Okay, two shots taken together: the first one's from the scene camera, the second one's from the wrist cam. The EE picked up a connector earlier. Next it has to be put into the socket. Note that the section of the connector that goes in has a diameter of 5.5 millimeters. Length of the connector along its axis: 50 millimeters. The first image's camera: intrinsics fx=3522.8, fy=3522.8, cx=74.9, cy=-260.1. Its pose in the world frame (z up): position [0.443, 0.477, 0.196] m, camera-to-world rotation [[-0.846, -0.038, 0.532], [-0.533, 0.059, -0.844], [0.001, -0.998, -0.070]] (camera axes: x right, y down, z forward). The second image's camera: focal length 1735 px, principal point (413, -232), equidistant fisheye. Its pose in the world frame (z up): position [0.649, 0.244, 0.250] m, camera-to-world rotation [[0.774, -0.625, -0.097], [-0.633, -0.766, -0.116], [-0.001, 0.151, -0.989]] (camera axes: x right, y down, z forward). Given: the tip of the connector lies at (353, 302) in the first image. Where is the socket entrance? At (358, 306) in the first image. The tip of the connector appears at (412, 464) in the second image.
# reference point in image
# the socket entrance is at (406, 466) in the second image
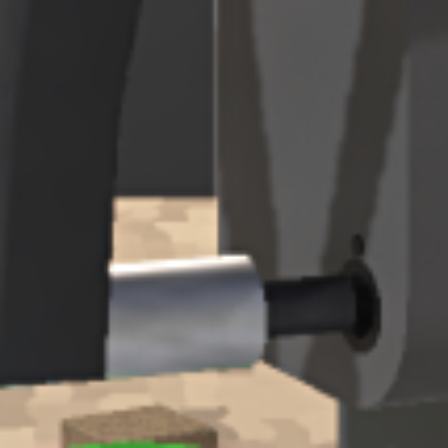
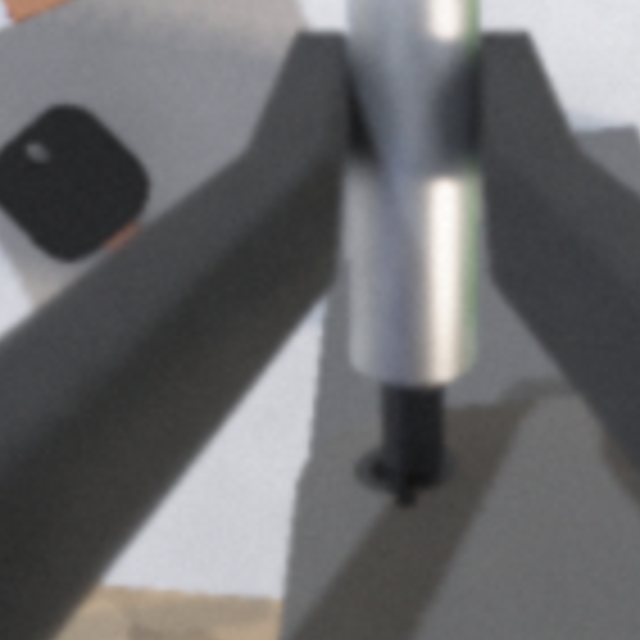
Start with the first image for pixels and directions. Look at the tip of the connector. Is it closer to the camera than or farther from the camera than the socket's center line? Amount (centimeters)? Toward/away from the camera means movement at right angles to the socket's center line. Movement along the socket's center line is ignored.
farther, 0.05 cm
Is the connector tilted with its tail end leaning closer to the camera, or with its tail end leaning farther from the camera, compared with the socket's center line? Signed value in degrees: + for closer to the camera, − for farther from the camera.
-5
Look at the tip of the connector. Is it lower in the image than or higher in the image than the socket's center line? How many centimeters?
higher, 0.04 cm
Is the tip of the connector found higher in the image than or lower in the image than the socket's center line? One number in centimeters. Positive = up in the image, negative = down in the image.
+0.04
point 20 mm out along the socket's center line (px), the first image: (169, 325)
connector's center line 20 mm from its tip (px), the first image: (156, 318)
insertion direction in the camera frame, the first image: [0.92, -0.03, 0.40]
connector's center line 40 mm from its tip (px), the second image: (413, 28)
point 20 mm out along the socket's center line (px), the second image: (385, 263)
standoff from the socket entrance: 0.03 cm
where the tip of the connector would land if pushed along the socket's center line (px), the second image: (412, 467)
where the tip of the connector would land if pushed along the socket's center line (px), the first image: (356, 302)
